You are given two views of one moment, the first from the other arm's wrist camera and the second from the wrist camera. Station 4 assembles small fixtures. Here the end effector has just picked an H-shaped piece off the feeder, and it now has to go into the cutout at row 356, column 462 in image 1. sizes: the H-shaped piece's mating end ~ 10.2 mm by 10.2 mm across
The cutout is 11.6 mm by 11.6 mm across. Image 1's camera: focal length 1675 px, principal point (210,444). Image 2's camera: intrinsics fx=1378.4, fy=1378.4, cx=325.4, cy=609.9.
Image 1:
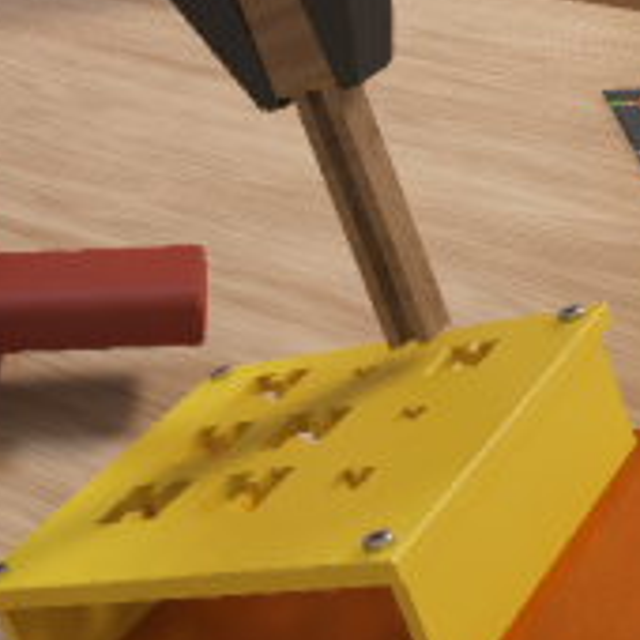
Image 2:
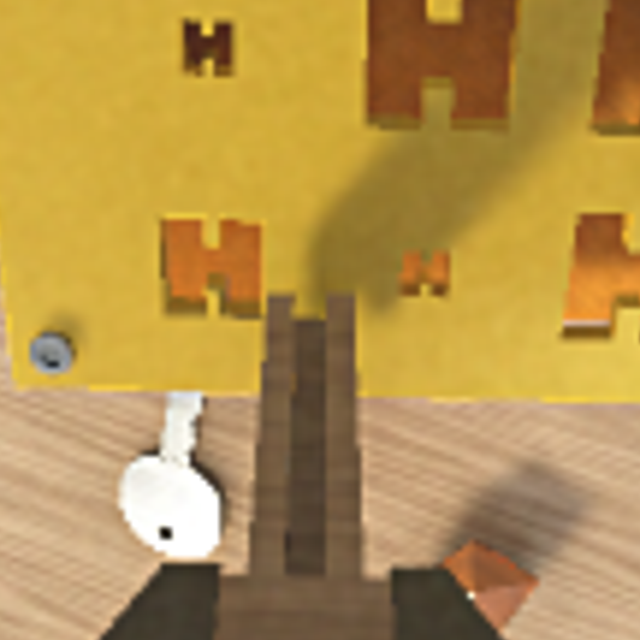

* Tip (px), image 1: (420,336)
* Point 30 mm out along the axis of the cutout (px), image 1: (412,222)
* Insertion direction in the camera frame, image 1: [0.38, 0.87, 0.32]
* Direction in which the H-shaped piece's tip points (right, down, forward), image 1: [0.38, 0.88, 0.29]
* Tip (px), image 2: (310,331)
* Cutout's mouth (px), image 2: (214,268)
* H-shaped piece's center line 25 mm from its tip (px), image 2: (308,442)
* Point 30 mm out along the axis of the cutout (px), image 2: (191,390)
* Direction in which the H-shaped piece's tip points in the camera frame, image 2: [0.00, -0.62, 0.78]
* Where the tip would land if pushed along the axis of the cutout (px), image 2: (310,318)
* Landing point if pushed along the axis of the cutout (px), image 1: (426,351)

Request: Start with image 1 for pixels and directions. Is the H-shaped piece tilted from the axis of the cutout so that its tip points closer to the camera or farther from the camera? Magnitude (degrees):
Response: 1° closer

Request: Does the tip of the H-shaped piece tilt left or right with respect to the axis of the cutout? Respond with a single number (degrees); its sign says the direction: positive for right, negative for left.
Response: 0

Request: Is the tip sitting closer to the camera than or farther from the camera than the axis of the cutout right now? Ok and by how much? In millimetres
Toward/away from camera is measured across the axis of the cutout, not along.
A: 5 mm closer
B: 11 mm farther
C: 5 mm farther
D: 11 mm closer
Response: B

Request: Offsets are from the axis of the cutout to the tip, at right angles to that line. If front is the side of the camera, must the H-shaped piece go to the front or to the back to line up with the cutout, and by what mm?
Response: To the front, 11 mm.

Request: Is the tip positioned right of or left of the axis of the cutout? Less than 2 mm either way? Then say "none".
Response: Left

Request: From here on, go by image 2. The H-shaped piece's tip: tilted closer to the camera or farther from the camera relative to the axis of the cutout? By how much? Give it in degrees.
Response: 1° closer

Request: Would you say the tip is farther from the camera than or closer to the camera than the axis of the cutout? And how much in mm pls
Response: 5 mm farther

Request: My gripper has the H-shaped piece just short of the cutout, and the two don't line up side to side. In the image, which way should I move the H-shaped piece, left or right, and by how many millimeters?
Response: Left, 12 mm
